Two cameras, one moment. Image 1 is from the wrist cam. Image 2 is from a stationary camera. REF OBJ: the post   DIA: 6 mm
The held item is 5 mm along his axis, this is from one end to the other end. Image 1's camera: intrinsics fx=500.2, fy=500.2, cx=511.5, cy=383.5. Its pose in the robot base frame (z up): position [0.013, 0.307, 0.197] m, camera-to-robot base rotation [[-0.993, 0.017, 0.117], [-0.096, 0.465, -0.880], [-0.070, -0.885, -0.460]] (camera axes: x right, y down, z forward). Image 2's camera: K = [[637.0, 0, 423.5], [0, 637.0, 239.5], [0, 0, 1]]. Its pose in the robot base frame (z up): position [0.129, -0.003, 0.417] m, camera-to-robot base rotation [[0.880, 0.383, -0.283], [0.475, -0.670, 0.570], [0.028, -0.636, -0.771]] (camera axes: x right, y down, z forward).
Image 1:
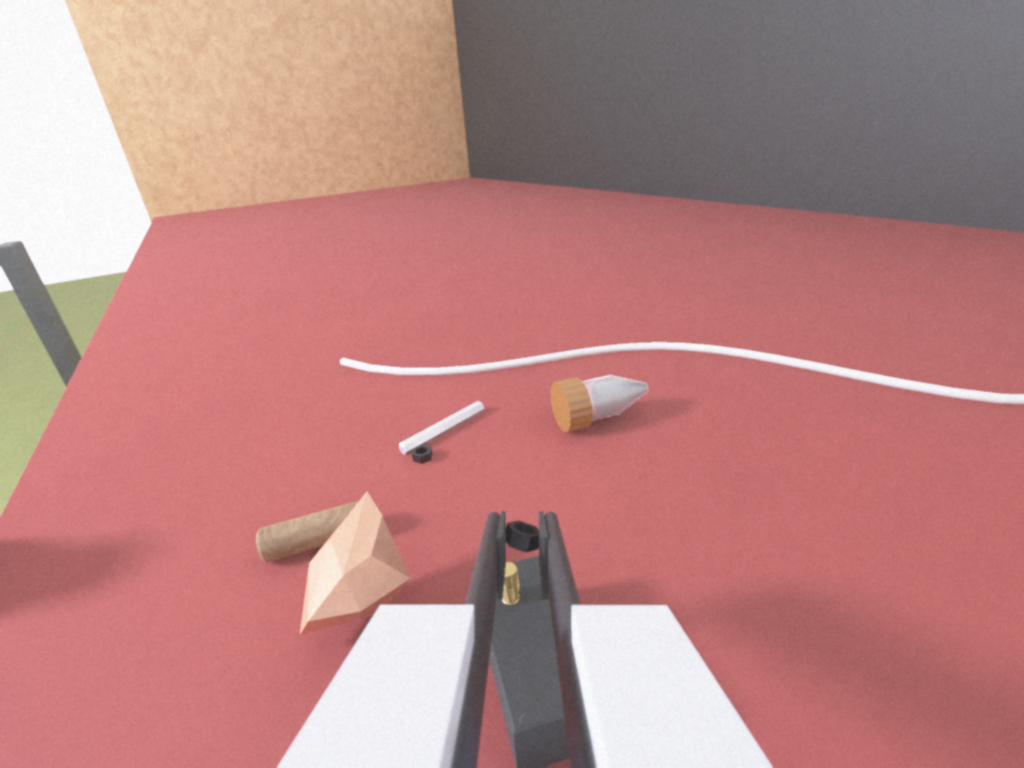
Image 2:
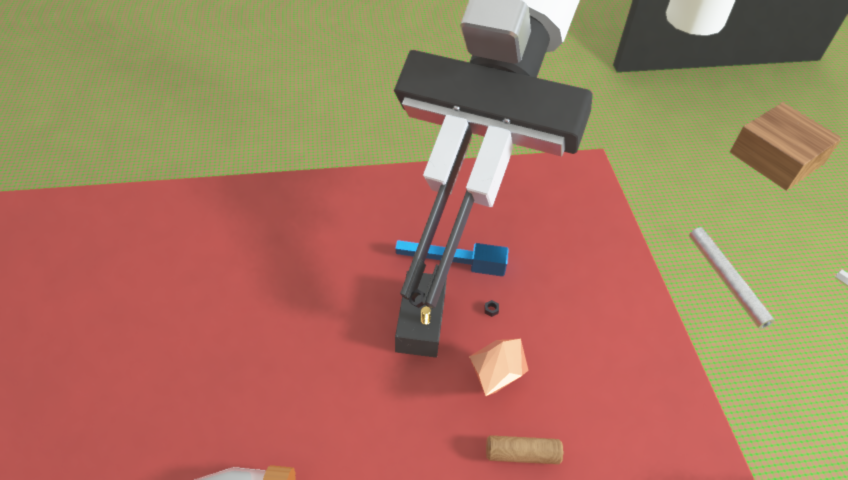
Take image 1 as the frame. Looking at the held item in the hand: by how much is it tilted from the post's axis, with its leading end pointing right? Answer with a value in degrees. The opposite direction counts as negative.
-20
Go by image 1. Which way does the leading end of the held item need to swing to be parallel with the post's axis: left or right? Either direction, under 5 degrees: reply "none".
Right
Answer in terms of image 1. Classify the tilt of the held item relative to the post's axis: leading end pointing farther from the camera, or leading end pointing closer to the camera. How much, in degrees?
Closer, 20 degrees
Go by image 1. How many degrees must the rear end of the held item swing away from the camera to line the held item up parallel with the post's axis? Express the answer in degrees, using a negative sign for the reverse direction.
-20
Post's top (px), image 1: (507, 569)
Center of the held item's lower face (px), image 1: (520, 544)
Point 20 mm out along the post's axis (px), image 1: (502, 519)
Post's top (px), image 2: (426, 310)
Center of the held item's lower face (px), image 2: (419, 300)
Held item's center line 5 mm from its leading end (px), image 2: (416, 297)
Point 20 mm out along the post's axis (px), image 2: (427, 292)
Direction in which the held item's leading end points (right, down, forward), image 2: [0.40, 0.42, 0.81]
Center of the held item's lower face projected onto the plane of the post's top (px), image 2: (419, 308)
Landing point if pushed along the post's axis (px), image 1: (522, 567)
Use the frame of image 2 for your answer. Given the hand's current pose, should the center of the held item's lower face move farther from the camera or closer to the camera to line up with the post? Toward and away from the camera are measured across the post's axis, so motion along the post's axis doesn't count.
Closer
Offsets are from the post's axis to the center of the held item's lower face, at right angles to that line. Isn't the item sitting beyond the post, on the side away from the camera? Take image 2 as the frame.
Yes
